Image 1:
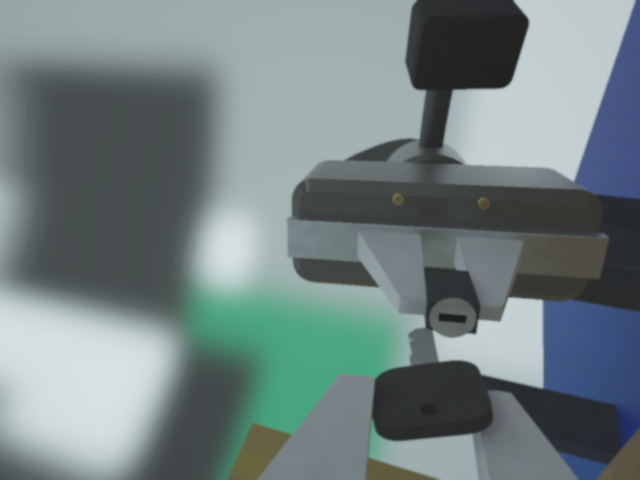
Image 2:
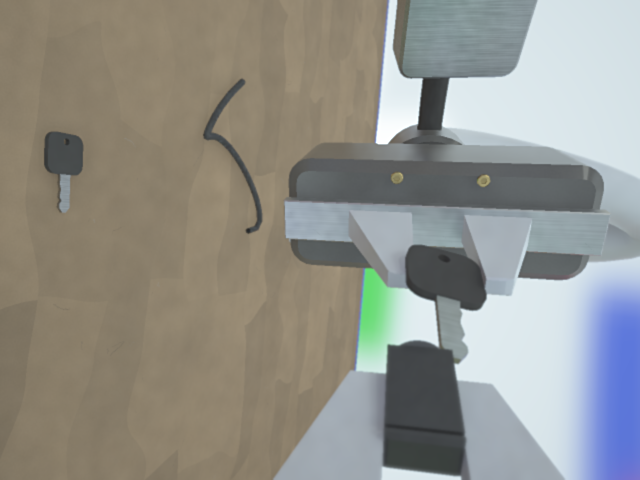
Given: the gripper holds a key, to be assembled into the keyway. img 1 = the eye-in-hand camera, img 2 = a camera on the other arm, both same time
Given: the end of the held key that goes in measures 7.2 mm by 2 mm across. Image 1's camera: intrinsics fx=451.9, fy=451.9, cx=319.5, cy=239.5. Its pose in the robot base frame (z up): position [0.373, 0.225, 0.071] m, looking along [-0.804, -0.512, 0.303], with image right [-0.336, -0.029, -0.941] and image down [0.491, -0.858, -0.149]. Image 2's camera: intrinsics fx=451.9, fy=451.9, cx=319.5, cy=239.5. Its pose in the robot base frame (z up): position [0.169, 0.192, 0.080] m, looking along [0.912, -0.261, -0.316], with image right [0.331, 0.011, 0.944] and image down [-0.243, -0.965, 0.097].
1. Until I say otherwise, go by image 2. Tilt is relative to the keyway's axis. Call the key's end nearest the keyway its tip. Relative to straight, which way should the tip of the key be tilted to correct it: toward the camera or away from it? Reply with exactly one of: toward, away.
toward

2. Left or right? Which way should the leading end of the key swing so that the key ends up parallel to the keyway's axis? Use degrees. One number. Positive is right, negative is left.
1

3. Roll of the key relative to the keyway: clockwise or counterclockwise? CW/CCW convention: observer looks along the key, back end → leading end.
Counterclockwise

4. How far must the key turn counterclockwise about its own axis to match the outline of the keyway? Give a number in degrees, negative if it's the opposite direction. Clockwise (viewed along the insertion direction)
-15

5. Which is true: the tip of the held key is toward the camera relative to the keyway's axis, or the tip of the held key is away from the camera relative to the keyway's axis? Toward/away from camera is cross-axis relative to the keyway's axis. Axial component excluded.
Away

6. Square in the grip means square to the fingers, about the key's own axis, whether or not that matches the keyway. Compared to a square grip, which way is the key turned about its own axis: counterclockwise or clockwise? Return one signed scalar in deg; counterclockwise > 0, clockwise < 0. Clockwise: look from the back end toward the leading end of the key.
15
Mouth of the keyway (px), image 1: [452, 318]
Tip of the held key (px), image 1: [419, 331]
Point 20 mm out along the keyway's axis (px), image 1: [460, 358]
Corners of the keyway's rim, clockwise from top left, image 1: [438, 312], [467, 315], [466, 323], [438, 321]
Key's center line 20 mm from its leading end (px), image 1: [424, 365]
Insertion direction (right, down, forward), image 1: [0.17, -0.34, 0.93]
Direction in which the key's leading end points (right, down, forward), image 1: [0.16, -0.22, 0.96]
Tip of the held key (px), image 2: [455, 360]
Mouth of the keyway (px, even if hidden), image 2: [418, 362]
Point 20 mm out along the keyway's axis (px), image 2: [415, 313]
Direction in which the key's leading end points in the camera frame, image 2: [-0.15, 0.54, -0.83]
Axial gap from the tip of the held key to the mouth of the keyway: 5 mm
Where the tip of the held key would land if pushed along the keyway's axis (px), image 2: [457, 374]
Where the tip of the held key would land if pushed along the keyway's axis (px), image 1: [419, 322]
